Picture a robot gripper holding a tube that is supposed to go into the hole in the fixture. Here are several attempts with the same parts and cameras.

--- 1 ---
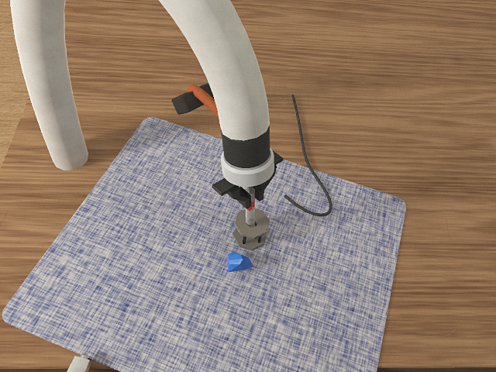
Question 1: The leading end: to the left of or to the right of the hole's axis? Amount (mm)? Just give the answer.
4 mm left

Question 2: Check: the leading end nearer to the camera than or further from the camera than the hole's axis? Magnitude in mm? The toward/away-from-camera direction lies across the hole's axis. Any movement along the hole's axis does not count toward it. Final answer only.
4 mm nearer

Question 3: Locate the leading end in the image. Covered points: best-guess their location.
[250, 221]

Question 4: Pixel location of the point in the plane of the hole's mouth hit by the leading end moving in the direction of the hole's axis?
[249, 224]

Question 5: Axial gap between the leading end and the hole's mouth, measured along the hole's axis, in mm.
Can't tell exactly from this far: roughly 0 to 18 mm. A closer look would help.

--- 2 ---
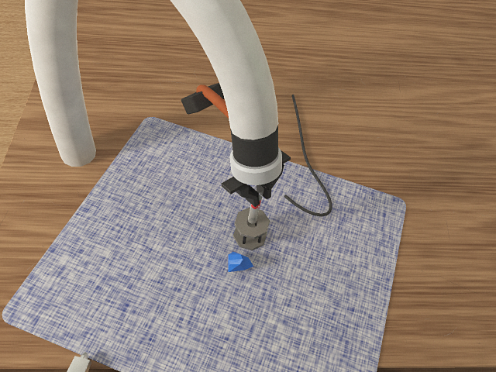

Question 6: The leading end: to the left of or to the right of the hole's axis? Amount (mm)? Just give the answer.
1 mm left

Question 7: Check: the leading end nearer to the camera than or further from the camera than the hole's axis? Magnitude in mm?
4 mm further

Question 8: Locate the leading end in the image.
[252, 220]

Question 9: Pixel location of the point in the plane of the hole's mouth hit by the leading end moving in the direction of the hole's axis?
[252, 220]

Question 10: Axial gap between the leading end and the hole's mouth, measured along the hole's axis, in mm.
Can't tell exactly from this far: roughly 0 to 11 mm. A closer look would help.

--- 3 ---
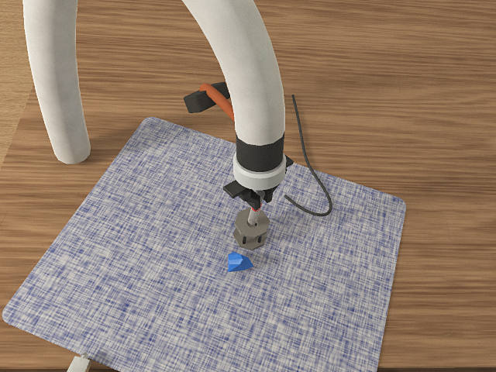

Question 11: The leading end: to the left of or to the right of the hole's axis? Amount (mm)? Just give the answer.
1 mm left

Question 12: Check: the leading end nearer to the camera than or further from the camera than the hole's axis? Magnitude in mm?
2 mm nearer

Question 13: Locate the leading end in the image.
[252, 221]

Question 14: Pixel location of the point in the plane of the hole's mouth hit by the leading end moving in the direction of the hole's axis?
[251, 223]

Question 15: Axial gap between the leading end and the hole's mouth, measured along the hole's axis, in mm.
Can't tell exactly from this far: roughly 0 to 17 mm. A closer look would help.

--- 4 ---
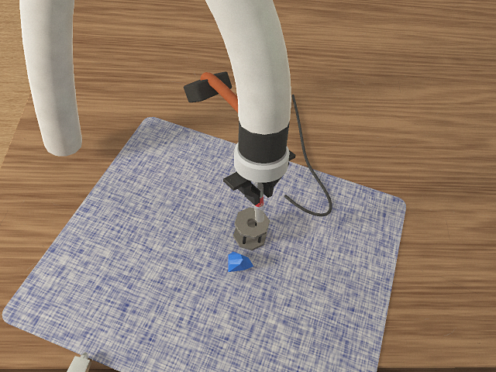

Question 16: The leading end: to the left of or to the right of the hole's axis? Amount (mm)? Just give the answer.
10 mm right

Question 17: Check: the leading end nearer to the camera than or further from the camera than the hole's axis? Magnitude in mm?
9 mm nearer

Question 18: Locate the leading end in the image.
[259, 219]

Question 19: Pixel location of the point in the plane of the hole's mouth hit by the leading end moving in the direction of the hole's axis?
[257, 228]

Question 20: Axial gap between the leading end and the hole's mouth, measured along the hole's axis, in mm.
Can't tell exactly from this far: roughly 0 to 38 mm. A closer look would help.
